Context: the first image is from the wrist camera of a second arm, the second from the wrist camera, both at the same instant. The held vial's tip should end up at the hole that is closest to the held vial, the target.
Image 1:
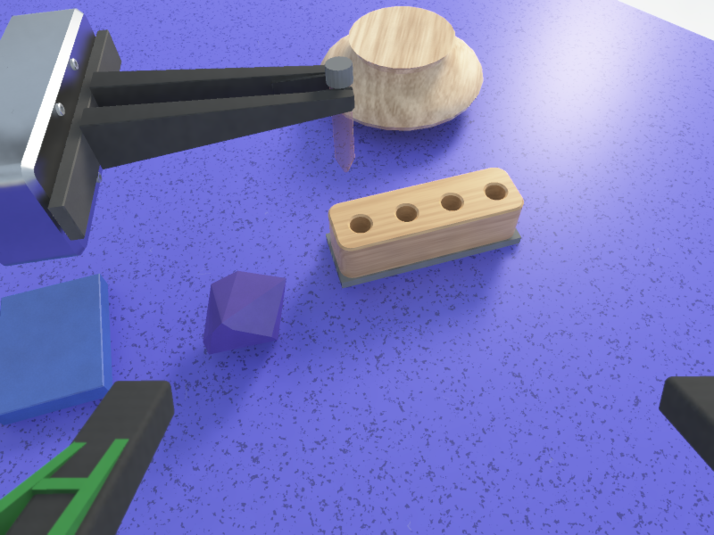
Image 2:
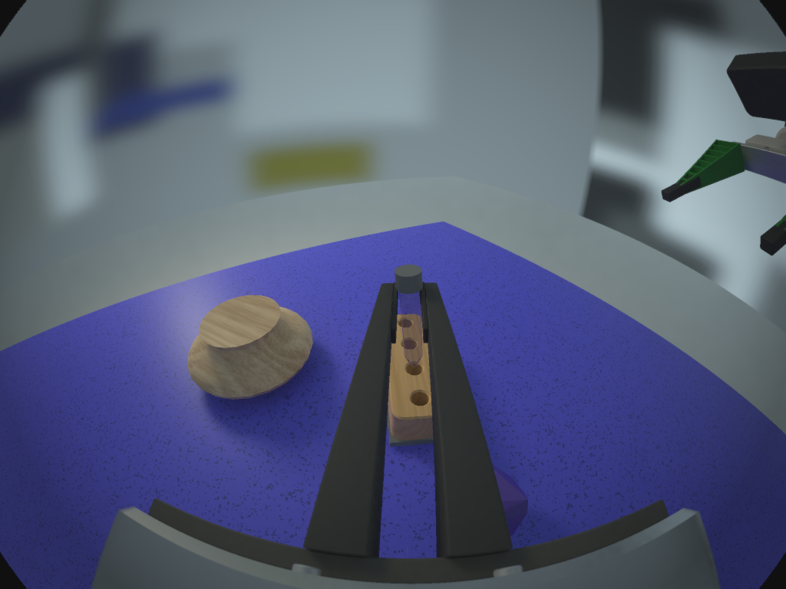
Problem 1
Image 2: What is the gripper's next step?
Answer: Swing the held vial's upper end 6.2° to the right, pivoting on its tip. Move the held vial 6.2 mm to the right and 6.6 mm further from the camera. Then guide it straight in.
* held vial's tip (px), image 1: (345, 170)
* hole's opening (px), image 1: (360, 223)
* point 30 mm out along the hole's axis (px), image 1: (359, 188)
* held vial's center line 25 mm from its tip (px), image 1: (343, 131)
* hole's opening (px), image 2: (420, 397)
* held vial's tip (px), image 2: (414, 365)
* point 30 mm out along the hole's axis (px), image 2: (424, 367)
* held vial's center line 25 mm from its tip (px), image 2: (412, 332)
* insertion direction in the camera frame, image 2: [-0.02, 0.85, 0.53]
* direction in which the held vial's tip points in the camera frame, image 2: [0.09, 0.85, 0.52]
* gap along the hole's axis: 37.5 mm
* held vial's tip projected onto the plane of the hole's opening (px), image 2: (409, 404)
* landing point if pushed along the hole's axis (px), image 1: (348, 216)
